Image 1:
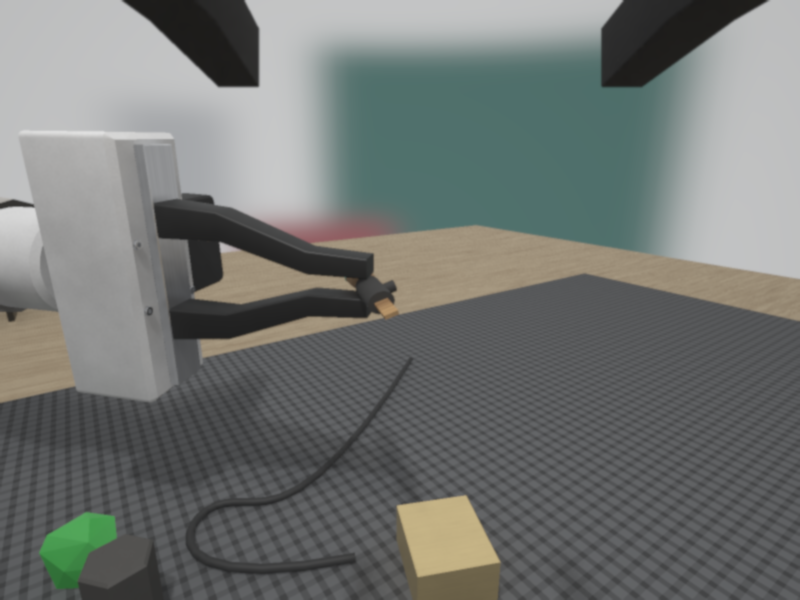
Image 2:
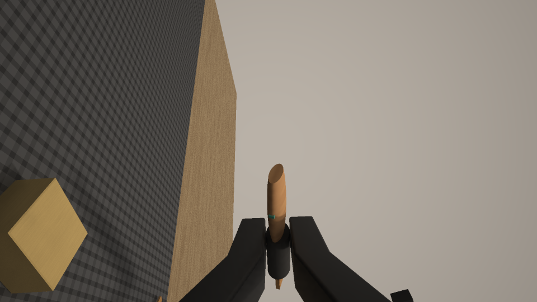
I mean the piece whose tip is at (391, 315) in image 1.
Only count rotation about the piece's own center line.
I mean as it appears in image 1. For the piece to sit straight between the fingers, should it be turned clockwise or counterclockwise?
Clockwise

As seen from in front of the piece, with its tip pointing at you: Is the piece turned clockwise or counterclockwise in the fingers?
Counterclockwise

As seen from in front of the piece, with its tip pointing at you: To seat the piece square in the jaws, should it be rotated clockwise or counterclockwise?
Clockwise

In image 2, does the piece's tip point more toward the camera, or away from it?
Away

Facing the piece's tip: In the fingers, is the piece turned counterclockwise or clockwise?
Counterclockwise
